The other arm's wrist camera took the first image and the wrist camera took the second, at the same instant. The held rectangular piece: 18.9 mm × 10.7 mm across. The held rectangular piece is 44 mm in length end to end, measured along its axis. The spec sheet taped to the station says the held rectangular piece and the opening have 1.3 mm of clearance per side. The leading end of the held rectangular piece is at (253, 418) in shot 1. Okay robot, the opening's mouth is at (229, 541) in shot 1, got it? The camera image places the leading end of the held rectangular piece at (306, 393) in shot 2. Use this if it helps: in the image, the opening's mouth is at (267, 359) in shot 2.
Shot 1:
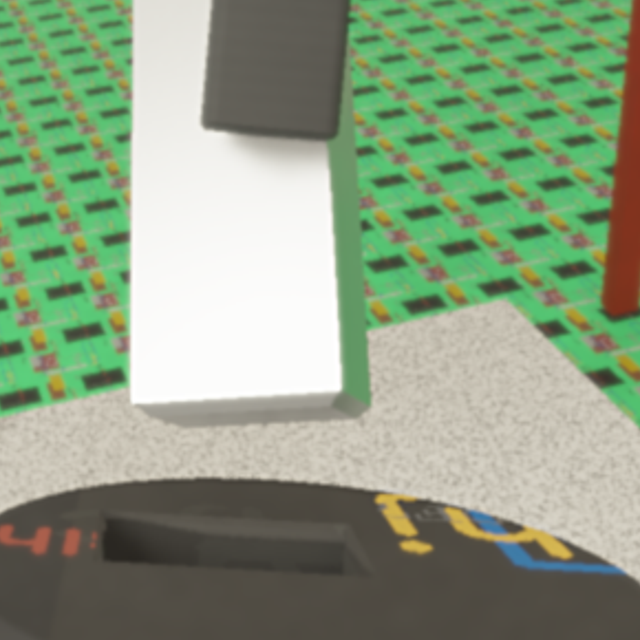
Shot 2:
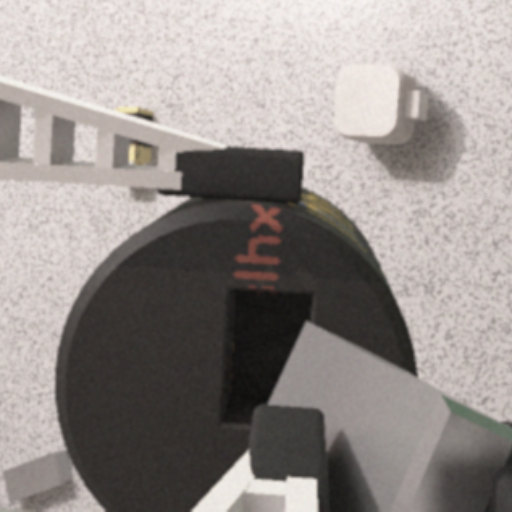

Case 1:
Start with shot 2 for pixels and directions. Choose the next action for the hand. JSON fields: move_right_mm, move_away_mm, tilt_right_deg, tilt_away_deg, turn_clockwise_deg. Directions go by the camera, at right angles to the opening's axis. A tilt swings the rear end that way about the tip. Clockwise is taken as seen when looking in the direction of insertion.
{"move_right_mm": -6.6, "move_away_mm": -1.8, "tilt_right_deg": -20, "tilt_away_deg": 4, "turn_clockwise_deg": -24}
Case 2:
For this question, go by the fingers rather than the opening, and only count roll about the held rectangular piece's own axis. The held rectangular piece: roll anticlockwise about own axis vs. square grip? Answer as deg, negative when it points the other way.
-23.4
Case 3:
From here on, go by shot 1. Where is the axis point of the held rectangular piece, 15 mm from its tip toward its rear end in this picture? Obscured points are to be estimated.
(248, 255)
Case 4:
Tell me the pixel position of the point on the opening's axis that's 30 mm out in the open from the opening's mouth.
(245, 186)
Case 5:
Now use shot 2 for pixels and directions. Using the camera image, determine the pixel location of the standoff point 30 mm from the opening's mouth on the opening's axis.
(255, 421)
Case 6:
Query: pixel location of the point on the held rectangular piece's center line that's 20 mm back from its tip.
(359, 433)
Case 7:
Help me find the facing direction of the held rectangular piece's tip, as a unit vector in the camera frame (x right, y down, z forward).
[-0.31, 0.02, 0.95]
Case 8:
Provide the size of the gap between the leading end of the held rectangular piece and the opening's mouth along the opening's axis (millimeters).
9.3
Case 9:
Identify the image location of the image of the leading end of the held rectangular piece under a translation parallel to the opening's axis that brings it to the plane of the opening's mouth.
(307, 375)
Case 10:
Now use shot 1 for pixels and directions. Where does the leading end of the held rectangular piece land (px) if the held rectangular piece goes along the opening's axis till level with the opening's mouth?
(248, 521)
